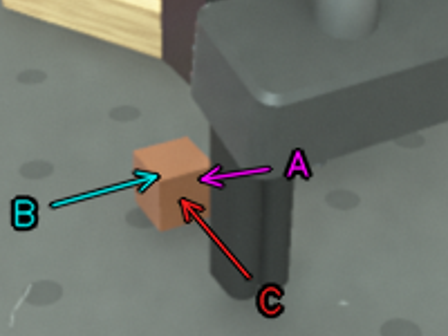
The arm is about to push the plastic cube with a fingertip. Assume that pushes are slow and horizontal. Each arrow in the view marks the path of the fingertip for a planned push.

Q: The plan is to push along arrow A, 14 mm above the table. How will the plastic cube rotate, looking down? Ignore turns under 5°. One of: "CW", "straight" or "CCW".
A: CW
